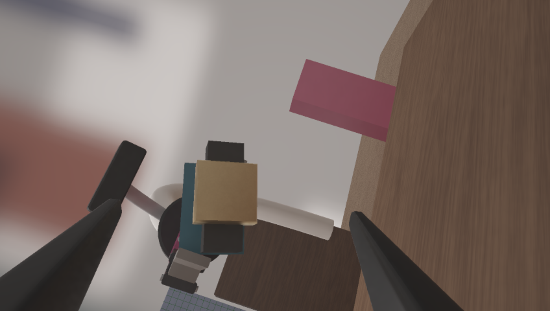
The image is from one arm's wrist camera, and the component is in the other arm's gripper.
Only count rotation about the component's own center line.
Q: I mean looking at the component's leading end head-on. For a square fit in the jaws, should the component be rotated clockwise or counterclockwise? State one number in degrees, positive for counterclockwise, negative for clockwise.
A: -18.7
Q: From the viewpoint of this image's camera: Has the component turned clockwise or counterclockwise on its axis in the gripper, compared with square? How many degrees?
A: Counterclockwise, 18.7 degrees
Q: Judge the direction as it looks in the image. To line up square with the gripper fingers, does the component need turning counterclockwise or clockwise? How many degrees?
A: Clockwise, 18.7 degrees
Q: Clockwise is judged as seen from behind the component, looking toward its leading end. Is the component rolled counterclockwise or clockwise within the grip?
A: Clockwise
